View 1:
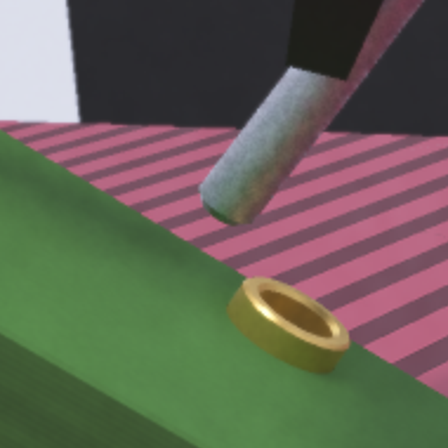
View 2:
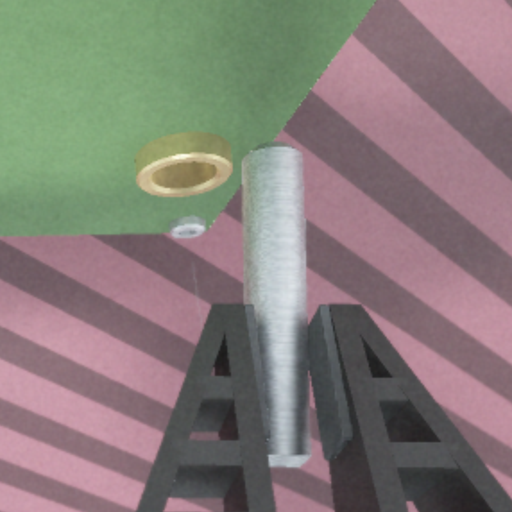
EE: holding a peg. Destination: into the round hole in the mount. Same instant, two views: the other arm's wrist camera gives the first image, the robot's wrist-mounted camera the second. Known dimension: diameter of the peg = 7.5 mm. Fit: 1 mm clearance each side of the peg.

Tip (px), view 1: (220, 212)
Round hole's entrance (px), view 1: (299, 310)
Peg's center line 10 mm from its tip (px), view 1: (271, 146)
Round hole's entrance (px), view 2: (184, 178)
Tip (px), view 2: (271, 149)
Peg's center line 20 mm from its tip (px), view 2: (275, 302)
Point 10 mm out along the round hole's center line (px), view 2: (190, 243)
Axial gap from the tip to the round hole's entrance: 2.6 mm
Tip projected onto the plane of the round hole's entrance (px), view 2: (269, 131)
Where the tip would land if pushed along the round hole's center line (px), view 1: (207, 231)
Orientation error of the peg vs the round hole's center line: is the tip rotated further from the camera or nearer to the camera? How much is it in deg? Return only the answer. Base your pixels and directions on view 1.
Further, 4°
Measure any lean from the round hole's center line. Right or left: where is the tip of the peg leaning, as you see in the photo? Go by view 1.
left
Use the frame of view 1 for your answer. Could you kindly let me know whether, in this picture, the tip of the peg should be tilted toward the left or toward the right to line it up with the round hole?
The tip should be tilted toward the right.
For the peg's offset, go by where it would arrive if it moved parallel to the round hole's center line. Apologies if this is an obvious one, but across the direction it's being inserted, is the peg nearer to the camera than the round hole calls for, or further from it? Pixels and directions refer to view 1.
further
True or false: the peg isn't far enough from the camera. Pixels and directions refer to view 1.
False
